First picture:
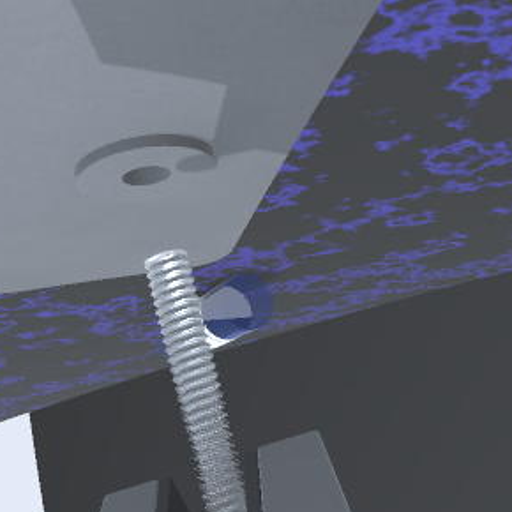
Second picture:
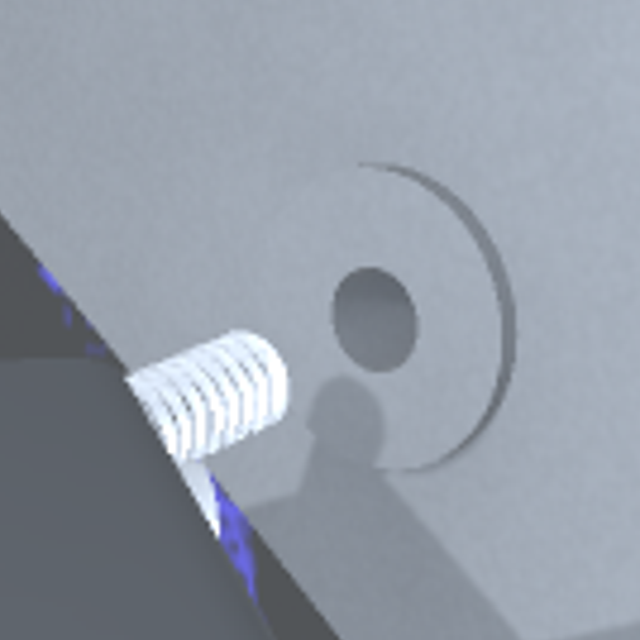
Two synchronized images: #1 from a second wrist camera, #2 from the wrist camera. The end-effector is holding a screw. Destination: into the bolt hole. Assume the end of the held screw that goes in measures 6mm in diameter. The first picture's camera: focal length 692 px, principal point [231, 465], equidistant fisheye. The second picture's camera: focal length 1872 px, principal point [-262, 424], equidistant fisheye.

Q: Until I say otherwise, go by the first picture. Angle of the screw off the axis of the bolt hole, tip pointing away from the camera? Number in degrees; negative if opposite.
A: 1
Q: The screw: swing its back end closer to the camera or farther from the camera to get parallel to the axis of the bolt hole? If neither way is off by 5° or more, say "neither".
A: neither
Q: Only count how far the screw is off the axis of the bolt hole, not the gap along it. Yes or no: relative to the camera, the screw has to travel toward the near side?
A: No
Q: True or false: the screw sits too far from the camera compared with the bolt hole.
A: False
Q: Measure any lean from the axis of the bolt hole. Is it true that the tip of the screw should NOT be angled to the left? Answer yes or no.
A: yes
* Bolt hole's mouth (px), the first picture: [146, 176]
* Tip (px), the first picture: [165, 256]
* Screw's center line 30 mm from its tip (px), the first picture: [221, 482]
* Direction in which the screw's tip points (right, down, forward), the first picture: [-0.24, -0.97, -0.03]
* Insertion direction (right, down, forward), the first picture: [-0.15, -0.99, -0.04]
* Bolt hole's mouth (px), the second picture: [374, 320]
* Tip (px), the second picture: [253, 377]
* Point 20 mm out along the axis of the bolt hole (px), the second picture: [159, 386]
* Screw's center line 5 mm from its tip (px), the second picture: [195, 403]
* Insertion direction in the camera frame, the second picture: [0.81, -0.22, 0.54]
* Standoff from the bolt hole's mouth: 11.9 mm
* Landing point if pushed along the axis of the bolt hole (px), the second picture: [373, 339]
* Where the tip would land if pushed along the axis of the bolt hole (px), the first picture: [154, 173]
